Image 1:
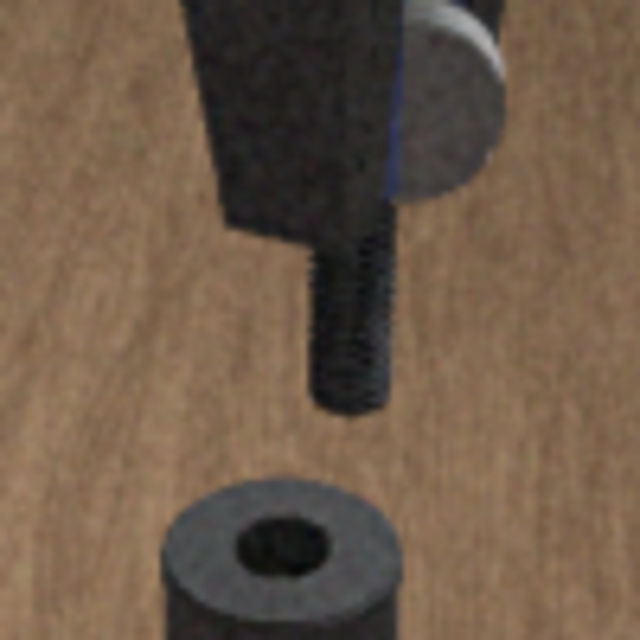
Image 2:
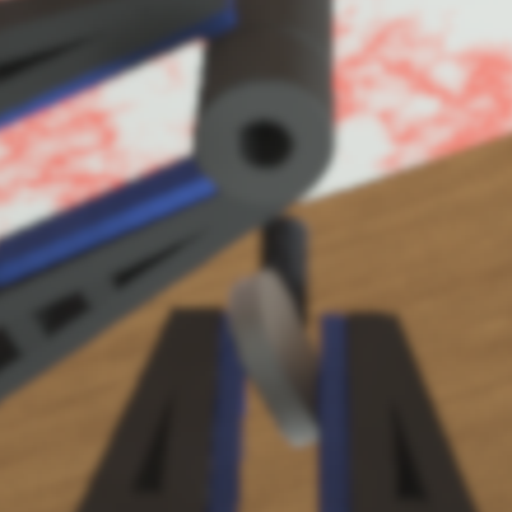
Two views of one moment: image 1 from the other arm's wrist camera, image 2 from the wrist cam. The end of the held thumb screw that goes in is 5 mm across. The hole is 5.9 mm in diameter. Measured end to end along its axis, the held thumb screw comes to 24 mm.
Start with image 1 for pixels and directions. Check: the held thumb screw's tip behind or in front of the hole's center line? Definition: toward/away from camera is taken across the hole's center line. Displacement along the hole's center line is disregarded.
behind
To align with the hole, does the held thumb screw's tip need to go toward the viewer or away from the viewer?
toward
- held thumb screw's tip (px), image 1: [349, 395]
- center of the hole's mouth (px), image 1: [281, 546]
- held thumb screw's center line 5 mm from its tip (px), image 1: [351, 322]
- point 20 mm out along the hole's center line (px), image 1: [281, 263]
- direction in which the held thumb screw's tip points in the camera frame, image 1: [0.00, 0.78, 0.62]
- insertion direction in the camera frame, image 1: [0.00, 0.78, 0.62]
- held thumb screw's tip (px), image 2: [284, 233]
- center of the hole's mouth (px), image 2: [263, 145]
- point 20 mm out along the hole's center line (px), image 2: [257, 262]
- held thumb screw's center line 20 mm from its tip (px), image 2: [280, 367]
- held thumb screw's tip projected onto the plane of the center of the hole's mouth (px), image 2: [286, 173]
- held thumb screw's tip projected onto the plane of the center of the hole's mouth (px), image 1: [346, 539]
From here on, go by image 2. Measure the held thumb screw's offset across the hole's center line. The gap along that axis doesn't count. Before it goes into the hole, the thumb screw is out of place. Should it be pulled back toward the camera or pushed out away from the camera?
Pulled back
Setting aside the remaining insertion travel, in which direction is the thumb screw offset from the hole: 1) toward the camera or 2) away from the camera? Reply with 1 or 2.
2
